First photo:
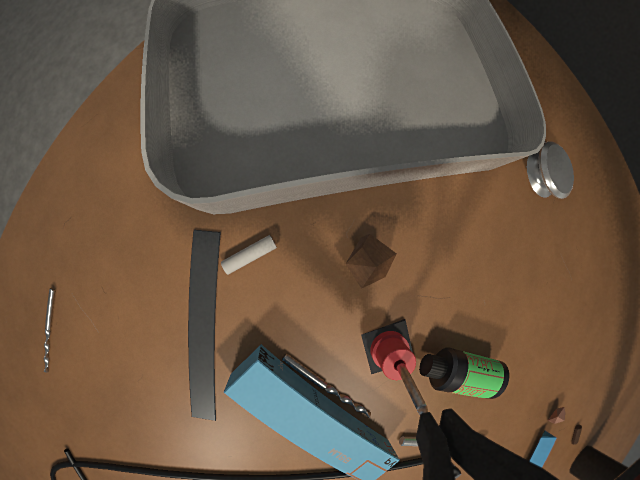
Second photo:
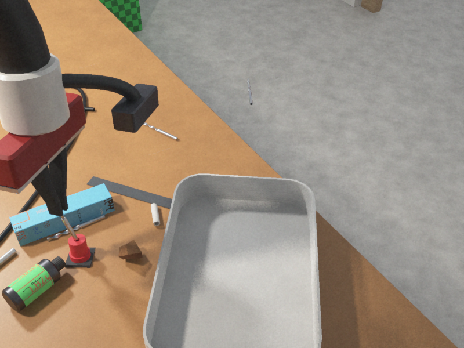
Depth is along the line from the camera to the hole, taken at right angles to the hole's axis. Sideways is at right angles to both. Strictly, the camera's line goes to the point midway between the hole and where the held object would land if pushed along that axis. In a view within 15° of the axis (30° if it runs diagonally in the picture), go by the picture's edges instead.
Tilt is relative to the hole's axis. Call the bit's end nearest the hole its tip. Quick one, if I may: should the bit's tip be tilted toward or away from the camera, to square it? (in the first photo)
Away

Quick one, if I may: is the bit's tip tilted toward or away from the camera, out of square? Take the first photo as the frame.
Toward

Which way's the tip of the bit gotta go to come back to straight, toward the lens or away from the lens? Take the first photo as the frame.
Away
